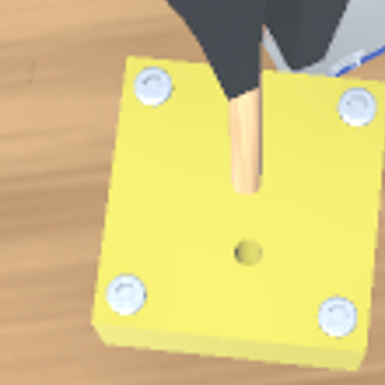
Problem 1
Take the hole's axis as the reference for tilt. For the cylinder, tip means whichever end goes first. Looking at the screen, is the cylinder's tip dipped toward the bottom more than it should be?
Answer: Yes
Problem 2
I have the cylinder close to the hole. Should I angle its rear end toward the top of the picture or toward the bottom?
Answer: Bottom
